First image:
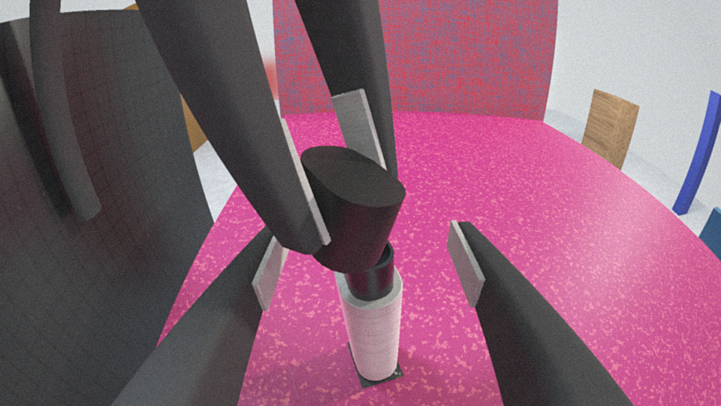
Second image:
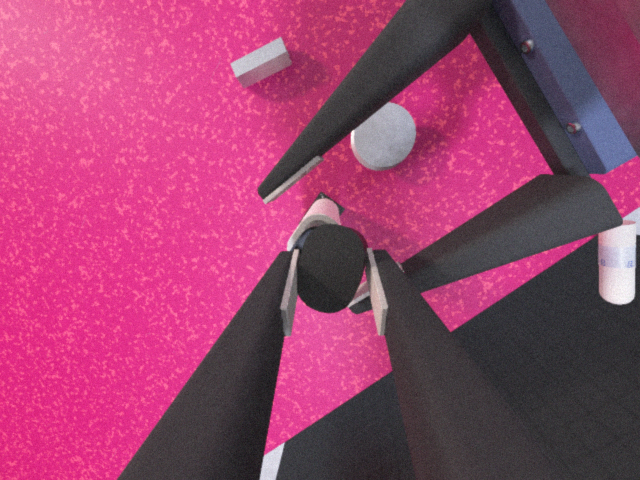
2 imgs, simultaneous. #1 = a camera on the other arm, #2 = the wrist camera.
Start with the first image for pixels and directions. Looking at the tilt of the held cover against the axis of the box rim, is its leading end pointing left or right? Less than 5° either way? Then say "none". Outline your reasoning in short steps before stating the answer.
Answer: Leading end at (335, 235)
20 mm back along its center line: (348, 185)
If it were straight, that would be at (326, 184)
The difference has a component of 21.3 px right
At about 3.39 px/mm, that's 21.3 / 3.39 = 6.3 mm
Its back end leans asin(6.3 / 20) = 18° that way, so its leading end points left
Answer: Left

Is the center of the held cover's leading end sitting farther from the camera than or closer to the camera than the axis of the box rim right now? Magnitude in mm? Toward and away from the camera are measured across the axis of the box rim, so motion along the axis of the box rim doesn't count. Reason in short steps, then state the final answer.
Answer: The first image: leading end at (335, 235), box rim at (364, 243)
The second image: leading end at (339, 261), box rim at (311, 252)
Let g be the gap along the axis, d the offset away from the first image's camera, and s the offset to the right in the first image
s ≈ -10.3 mm
In the first image it looks 3.5 mm out along the axis: 0.74 g + 0.67 d + 0.04 s = 3.5
In the second image it looks 0.6 mm out along the axis: 0.33 g + 0.82 d - 0.47 s = 0.6
Solving: g = 15.7 mm, d = -11.5 mm
Answer: Closer, 11.5 mm

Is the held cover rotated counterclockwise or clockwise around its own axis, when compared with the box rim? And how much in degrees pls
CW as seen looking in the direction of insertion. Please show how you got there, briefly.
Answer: Across its leading end, its midline runs from (303, 245) to (362, 227)
Matched to the box rim, that would run from (299, 235) to (368, 235)
So it's rolled about 22° counterclockwise
Answer: Counterclockwise, 22°

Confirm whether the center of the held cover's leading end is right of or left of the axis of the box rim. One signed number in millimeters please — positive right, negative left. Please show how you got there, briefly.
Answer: Leading end at (335, 235), box rim at (364, 243)
Gap along the axis ≈ 15.7 mm
Pushed straight on, it lands at (340, 267)
Its miss has a component of 26.6 px left
Scale that way ≈ 2.58 px/mm
Offset = 26.6 / 2.58 = 10.3 mm
Answer: -10.3

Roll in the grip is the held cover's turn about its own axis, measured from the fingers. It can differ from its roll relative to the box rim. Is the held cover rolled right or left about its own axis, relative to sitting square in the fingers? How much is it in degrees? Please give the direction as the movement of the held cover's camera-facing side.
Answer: Left, 16°
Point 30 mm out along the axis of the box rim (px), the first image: (358, 178)
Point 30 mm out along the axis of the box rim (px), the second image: (304, 274)
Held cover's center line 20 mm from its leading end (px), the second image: (331, 266)
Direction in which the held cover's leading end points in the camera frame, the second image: [0.23, 0.02, 0.97]
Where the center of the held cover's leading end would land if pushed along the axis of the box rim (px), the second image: (339, 251)

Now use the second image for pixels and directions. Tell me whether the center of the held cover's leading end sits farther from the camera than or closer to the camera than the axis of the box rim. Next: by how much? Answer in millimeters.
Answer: Closer, 2.2 mm

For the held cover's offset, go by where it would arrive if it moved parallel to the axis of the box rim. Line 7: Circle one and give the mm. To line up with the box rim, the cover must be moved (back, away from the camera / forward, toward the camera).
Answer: Back, away from the camera, 2.2 mm
